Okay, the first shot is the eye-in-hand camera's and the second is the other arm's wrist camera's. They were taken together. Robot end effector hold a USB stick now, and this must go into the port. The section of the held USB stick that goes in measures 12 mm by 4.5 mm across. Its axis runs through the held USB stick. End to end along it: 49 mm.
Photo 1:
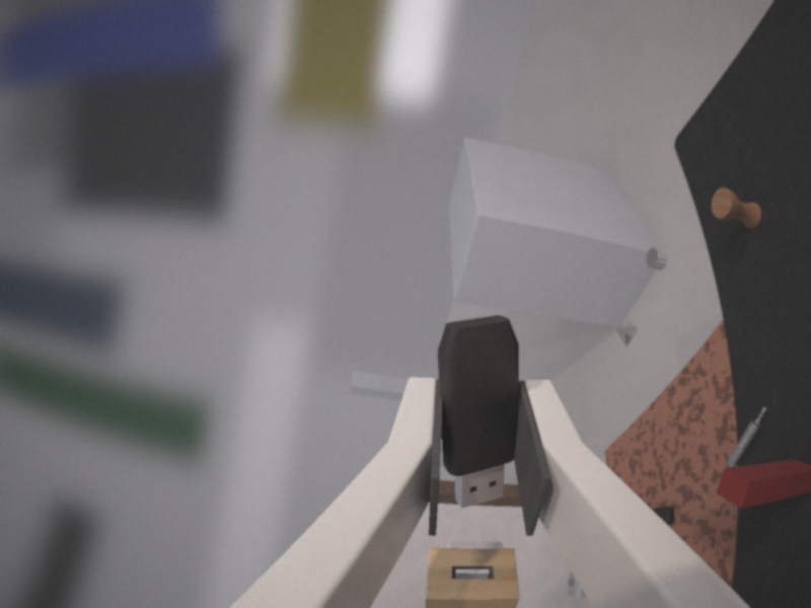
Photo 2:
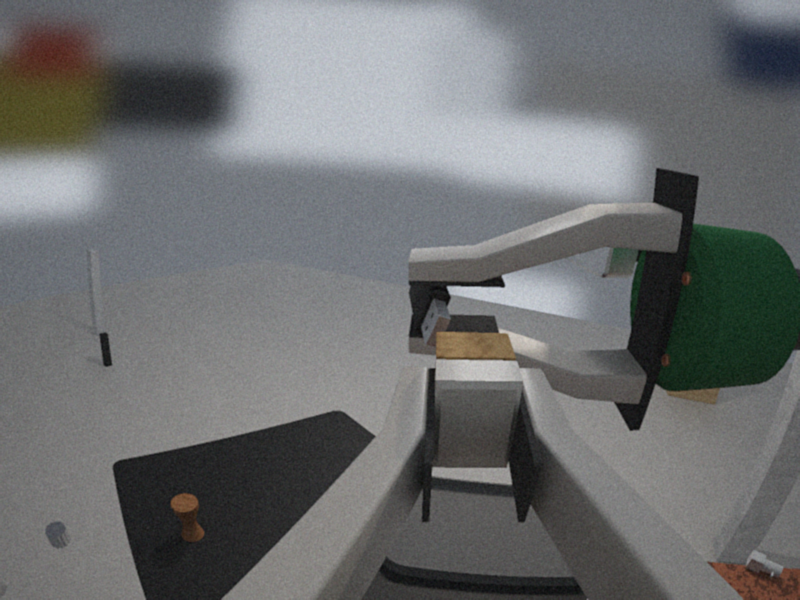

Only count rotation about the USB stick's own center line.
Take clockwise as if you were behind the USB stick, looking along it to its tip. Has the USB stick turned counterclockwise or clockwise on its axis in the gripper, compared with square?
counterclockwise
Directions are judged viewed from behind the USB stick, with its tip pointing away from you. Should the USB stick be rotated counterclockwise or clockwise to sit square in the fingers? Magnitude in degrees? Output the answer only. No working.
20 degrees clockwise
